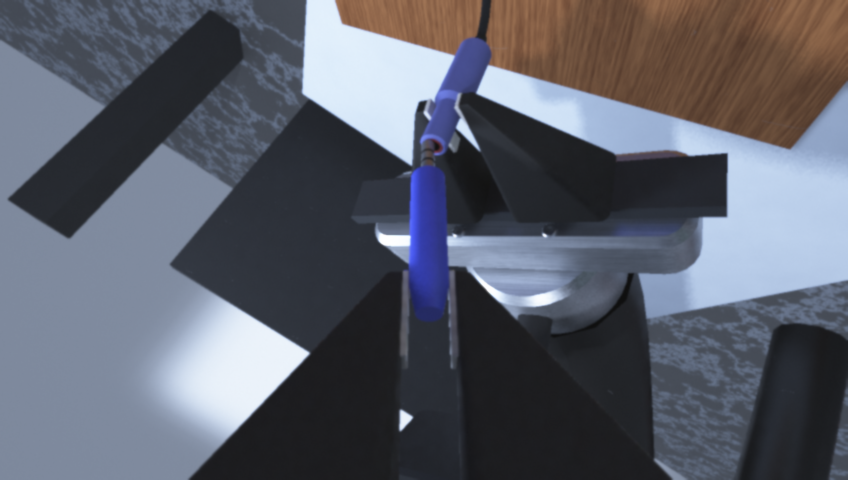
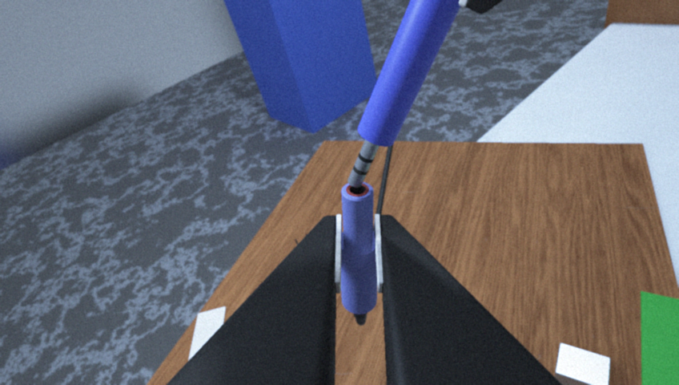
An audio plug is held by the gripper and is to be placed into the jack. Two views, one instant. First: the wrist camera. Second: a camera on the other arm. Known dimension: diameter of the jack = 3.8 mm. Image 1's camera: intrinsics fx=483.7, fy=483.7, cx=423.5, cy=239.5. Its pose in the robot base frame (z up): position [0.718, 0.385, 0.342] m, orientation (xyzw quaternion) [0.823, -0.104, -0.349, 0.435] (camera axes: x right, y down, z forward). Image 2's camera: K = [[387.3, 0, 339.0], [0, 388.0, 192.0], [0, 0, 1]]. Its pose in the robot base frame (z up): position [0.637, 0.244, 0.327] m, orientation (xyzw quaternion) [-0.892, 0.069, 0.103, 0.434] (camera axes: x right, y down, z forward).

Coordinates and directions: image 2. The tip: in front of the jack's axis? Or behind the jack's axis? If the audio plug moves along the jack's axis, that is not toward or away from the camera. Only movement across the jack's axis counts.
behind

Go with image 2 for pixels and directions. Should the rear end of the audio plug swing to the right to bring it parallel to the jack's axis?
no

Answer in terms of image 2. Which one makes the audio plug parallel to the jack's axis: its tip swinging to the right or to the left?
right

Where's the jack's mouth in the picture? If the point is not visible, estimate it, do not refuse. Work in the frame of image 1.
[433, 145]

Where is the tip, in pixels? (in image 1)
[427, 143]

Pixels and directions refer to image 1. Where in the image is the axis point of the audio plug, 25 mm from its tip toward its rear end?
[428, 210]

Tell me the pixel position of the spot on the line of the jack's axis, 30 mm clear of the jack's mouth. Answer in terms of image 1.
[393, 234]

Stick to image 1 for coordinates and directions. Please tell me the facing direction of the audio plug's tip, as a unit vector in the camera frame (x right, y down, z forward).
[0.00, -0.75, 0.66]

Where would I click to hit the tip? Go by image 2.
[353, 184]

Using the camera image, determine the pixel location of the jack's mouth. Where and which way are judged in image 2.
[357, 189]

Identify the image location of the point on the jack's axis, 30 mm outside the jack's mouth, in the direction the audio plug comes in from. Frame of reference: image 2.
[355, 62]

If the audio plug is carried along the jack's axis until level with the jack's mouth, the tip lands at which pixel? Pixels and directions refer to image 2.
[354, 186]

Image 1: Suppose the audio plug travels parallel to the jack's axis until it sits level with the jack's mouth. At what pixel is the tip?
[428, 142]
